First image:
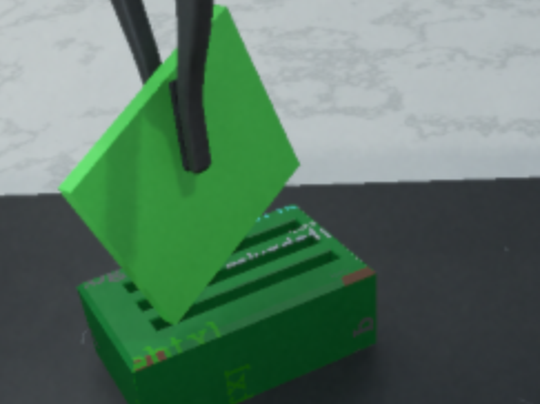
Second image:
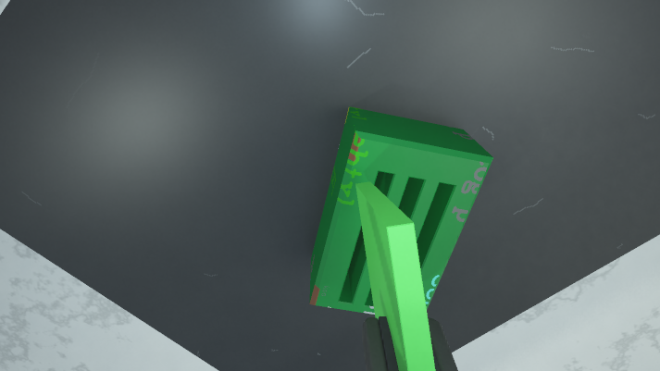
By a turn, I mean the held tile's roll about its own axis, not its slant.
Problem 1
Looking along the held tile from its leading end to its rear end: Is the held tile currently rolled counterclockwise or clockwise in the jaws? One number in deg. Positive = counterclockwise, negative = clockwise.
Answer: -9
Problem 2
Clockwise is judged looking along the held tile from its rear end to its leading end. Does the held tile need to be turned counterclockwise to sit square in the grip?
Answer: no
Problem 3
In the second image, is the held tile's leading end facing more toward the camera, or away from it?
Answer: away
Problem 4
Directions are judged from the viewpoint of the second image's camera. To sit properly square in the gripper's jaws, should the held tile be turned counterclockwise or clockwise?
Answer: clockwise
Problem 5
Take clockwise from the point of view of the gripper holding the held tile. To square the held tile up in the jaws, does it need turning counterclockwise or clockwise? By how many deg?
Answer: clockwise, 9°
